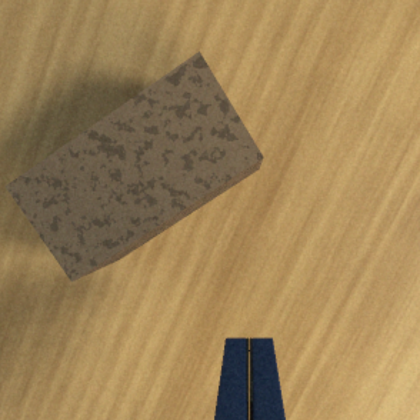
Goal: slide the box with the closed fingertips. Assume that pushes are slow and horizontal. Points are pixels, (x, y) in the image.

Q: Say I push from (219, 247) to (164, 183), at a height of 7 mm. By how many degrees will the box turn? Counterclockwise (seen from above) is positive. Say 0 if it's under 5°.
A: 0
